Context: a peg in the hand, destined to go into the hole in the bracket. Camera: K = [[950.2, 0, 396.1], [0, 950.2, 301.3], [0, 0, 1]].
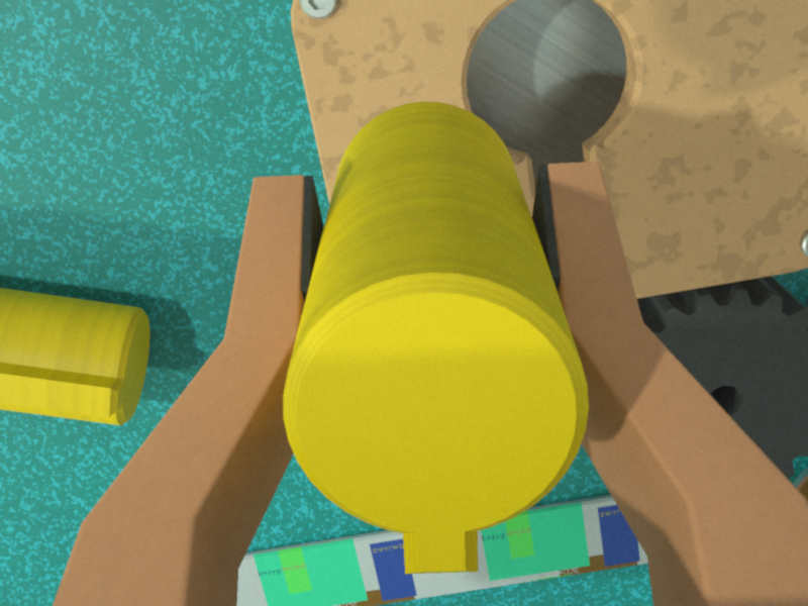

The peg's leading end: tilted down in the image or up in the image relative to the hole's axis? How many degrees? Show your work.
Leading end at [426, 188]
50 mm back along its center line: [432, 350]
If it were straight, that would be at [445, 328]
The difference has a component of 21.5 px down in the image
At about 9.7 px/mm, that's 21.5 / 9.7 = 2.2 mm
Its rear end leans asin(2.2 / 50) = 3° that way, so its leading end points up in the image
Answer: Up, 3 degrees
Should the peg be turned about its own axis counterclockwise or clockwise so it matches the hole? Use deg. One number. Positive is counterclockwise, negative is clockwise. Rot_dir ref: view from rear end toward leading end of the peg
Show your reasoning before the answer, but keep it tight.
Across its leading end, its midline runs from [346, 192] to [506, 185]
Matched to the hole, that would run from [347, 202] to [505, 175]
So it's rolled about 7° clockwise
Answer: 7
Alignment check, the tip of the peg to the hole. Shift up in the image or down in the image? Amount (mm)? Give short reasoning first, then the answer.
Leading end at [426, 188], hole at [551, 80]
Gap along the axis ≈ 32.9 mm
Pushed straight in, it lands at [419, 139]
Its miss has a component of 58.9 px down in the image
Scale that way ≈ 5.81 px/mm
Offset = 58.9 / 5.81 = 10.1 mm
Answer: Up, 10.1 mm
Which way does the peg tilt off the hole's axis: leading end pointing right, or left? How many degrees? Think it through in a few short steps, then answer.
Leading end at [426, 188]
50 mm back along its center line: [432, 350]
If it were straight, that would be at [445, 328]
The difference has a component of 12.5 px left
At about 10.62 px/mm, that's 12.5 / 10.62 = 1.2 mm
Its rear end leans asin(1.2 / 50) = 1° that way, so its leading end points right
Answer: Right, 1 degree
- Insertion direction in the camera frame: [-0.01, -0.37, 0.93]
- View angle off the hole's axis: 13 degrees
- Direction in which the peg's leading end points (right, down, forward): [0.02, -0.41, 0.91]
